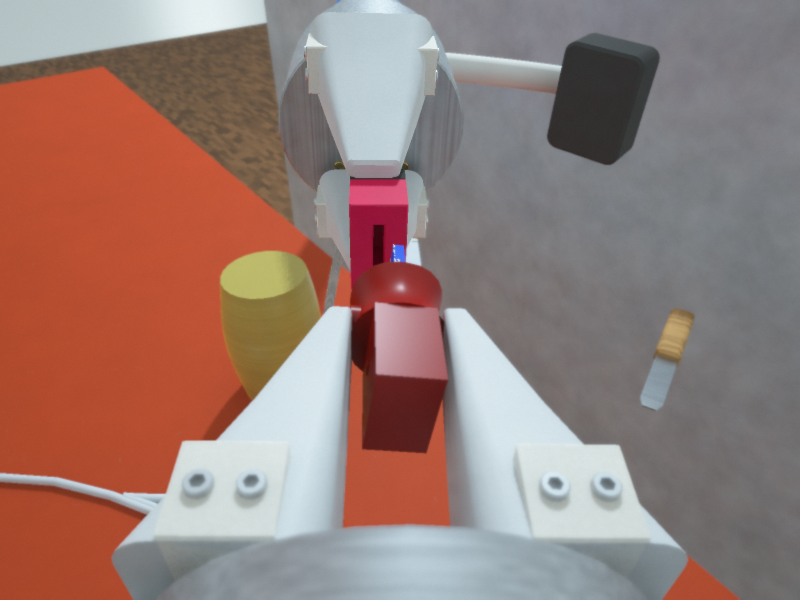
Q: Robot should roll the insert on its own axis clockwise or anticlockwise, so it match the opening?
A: anticlockwise
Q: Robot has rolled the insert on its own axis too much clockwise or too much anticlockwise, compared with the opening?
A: clockwise
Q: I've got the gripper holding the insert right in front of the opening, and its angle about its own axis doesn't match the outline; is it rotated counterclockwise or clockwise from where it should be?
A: It's rotated 7° clockwise from where it should be.
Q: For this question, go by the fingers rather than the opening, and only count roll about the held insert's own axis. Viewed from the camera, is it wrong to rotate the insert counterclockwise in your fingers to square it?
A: No
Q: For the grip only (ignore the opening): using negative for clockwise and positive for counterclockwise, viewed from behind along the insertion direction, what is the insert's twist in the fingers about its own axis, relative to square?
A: -7°
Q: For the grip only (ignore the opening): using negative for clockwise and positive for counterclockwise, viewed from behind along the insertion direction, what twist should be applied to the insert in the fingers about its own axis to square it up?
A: 7°
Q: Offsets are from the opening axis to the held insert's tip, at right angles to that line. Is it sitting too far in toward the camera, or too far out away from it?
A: Too far in toward the camera
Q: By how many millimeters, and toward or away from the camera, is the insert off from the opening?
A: 4.0 mm toward the camera.
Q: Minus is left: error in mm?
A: 4.3 mm
